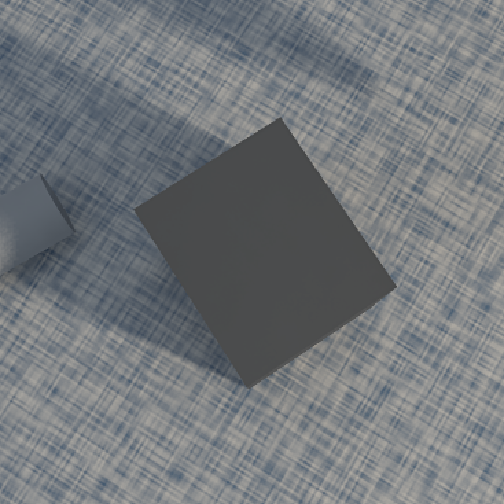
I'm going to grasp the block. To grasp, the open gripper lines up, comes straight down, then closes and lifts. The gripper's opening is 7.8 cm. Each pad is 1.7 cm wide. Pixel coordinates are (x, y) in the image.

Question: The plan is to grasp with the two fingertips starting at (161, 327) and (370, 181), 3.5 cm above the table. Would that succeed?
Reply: Yes.
